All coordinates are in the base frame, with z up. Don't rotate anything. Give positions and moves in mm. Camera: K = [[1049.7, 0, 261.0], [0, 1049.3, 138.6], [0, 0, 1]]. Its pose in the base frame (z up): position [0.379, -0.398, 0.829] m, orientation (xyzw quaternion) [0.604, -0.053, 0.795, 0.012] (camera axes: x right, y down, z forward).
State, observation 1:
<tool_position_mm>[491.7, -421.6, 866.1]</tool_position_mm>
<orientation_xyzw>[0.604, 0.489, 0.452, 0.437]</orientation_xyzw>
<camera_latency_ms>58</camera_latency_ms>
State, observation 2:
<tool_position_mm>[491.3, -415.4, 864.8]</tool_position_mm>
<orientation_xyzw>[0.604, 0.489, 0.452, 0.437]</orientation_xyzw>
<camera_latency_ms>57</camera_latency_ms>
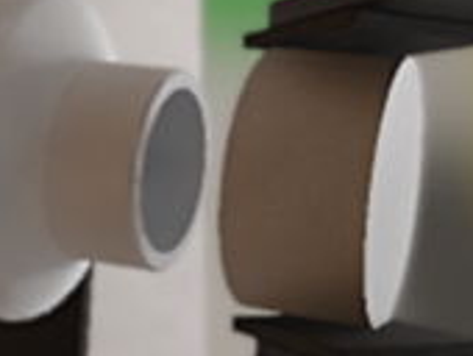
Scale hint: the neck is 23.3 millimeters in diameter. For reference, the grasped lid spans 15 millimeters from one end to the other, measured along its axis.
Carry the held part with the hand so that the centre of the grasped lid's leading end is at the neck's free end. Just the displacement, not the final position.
[5.1, 0.8, -8.7]

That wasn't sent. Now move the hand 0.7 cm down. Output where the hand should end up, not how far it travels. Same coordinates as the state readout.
[491.3, -415.4, 857.8]
